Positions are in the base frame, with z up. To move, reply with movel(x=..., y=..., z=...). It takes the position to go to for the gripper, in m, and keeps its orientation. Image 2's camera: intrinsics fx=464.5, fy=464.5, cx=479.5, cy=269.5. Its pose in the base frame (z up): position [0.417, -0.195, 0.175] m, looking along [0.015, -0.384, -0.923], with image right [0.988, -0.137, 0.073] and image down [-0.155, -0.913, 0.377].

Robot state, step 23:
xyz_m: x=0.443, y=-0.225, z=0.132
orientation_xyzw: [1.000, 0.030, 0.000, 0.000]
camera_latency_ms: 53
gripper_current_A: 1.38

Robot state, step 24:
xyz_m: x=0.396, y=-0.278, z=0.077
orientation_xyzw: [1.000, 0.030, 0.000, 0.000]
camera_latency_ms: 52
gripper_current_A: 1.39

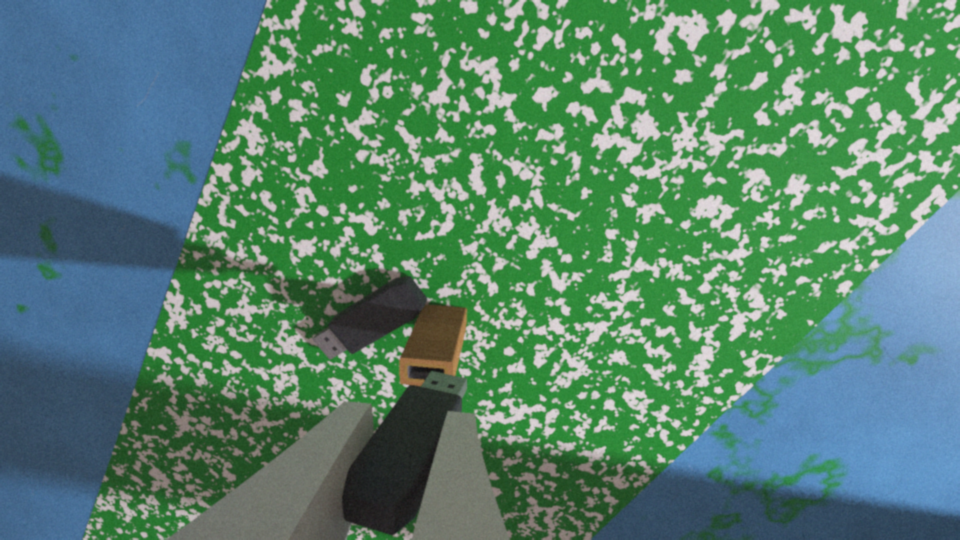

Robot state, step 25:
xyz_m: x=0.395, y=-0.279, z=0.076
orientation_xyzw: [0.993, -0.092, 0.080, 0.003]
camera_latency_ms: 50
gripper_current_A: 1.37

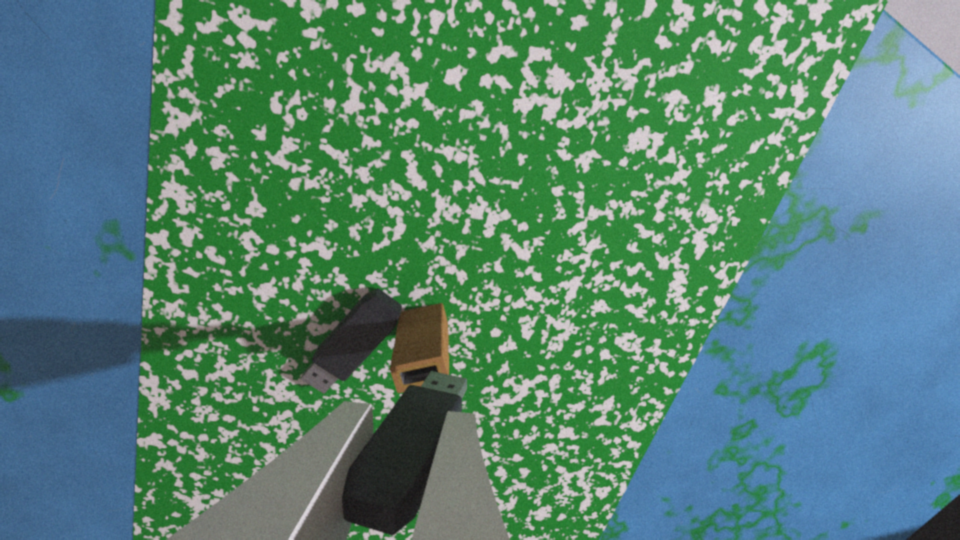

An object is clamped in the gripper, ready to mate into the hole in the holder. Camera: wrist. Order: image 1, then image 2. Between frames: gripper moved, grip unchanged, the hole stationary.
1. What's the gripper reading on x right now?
0.395 m
